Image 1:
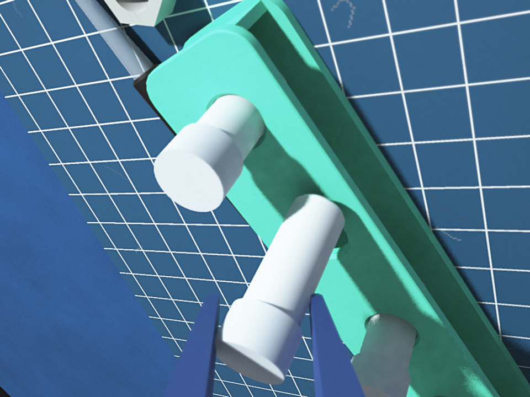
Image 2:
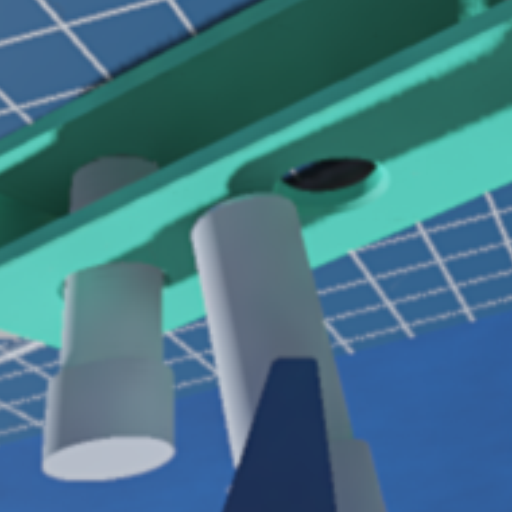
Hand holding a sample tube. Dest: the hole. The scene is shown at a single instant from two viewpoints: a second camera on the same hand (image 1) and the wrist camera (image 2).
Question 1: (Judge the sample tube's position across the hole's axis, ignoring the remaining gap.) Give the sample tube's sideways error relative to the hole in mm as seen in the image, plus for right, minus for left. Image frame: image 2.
-12.9 mm
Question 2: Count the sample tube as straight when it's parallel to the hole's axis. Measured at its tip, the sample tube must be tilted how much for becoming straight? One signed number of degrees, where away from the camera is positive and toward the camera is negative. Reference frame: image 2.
+2°
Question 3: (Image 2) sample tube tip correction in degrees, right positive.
9
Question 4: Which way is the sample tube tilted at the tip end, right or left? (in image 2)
Left
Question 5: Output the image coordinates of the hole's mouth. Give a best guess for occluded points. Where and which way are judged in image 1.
(321, 237)
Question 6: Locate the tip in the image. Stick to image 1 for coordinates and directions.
(319, 211)
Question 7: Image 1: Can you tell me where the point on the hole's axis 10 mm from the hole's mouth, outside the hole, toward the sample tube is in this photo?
(309, 261)
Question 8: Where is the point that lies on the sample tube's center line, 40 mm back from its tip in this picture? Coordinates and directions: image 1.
(257, 341)
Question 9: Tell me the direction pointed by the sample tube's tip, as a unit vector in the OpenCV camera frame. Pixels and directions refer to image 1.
[0.41, -0.72, 0.56]
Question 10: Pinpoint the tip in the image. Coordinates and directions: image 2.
(243, 216)
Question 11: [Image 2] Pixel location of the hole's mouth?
(331, 187)
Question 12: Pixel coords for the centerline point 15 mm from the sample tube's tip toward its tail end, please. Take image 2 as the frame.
(265, 317)
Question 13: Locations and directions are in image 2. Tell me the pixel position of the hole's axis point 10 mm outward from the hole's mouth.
(338, 251)
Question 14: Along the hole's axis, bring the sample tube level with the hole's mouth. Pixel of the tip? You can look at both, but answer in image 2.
(242, 197)
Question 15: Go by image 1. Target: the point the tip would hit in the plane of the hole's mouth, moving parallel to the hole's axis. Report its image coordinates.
(323, 204)
